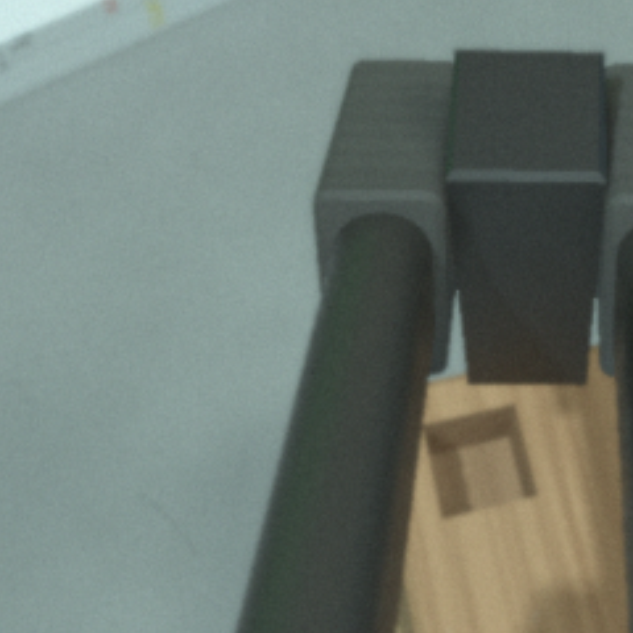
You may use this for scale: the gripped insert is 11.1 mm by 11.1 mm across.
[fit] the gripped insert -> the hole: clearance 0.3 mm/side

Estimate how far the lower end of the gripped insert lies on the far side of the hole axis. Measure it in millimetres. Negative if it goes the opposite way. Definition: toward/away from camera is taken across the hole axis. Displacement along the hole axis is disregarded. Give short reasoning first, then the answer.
Lower end at (528, 331), hole at (479, 459)
Gap along the axis ≈ 41.3 mm
Pushed straight in, it lands at (501, 472)
Its miss has a component of 8.8 px nearer to the camera
Scale that way ≈ 8.19 px/mm
Offset = 8.8 / 8.19 = 1.1 mm
Answer: -1.1
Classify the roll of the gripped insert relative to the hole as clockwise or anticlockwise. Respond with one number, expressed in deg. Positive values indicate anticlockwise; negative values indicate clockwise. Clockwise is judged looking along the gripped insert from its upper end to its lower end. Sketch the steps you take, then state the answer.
Across its lower end, its midline runs from (476, 330) to (580, 331)
Matched to the hole, that would run from (477, 344) to (579, 318)
So it's rolled about 16° clockwise
Answer: -16
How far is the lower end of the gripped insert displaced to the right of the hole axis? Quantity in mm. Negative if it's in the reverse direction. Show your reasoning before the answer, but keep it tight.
Lower end at (528, 331), hole at (479, 459)
Gap along the axis ≈ 41.3 mm
Pushed straight in, it lands at (501, 472)
Its miss has a component of 23.4 px to the right
Scale that way ≈ 8.2 px/mm
Offset = 23.4 / 8.2 = 2.9 mm
Answer: 2.9
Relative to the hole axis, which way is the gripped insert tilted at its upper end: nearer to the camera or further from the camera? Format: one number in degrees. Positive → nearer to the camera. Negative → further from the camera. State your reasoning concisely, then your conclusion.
If it were straight, the gripped insert would be seen about 24° from end-on
It's seen about 23° from end-on
Its upper end leans 24 - 23 = 1° nearer to the camera, so its lower end points further from the camera
Answer: 1
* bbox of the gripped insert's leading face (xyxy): [473, 282, 580, 382]
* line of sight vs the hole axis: 19°
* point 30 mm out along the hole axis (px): (494, 362)
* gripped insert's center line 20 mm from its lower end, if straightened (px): (548, 231)
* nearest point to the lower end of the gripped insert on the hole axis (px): (501, 316)
